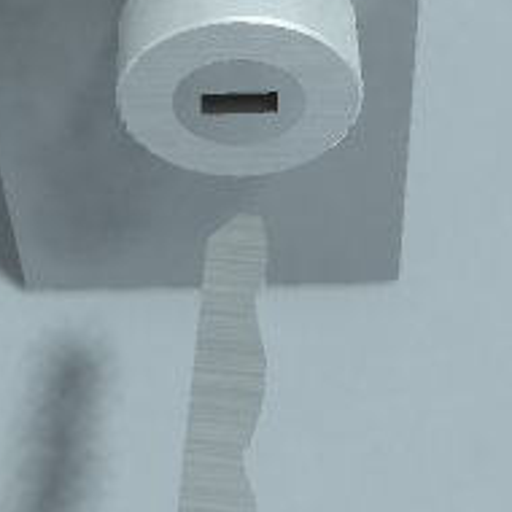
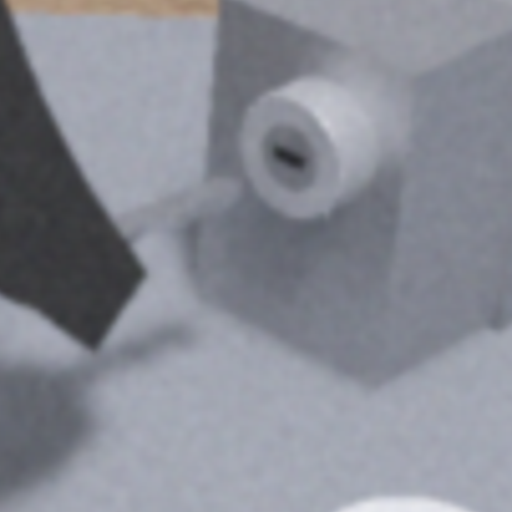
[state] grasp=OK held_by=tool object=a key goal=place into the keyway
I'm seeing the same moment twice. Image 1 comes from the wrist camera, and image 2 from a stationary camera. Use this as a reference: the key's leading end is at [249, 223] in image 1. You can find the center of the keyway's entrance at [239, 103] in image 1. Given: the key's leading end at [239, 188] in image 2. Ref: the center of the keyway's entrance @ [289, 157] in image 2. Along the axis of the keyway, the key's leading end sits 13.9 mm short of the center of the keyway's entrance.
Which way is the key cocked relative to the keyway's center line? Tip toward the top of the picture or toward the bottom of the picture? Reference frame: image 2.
Down
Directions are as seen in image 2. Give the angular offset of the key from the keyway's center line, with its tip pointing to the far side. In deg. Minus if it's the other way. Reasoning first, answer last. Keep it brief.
If it were straight, the key would be seen about 48° from end-on
It's seen about 52° from end-on
Its back end leans 52 - 48 = 4° to the far side, so its tip points to the near side
Final answer: -4
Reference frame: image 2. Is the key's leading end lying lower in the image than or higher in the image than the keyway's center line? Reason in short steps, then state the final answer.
Tip at [239, 188], keyway at [289, 157]
Gap along the axis ≈ 13.9 mm
Pushed straight in, it lands at [291, 162]
Its miss has a component of 5.0 px toward the bottom of the picture
Scale that way ≈ 5.5 px/mm
Offset = 5.0 / 5.5 = 0.9 mm
Final answer: Lower
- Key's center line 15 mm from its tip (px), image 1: [236, 366]
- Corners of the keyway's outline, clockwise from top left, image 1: [200, 94], [277, 91], [277, 112], [201, 114]
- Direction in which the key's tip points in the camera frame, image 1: [0.13, -0.72, 0.68]
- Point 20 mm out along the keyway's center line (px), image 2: [214, 194]
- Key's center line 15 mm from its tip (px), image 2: [175, 213]
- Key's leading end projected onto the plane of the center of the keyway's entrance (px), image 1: [245, 107]
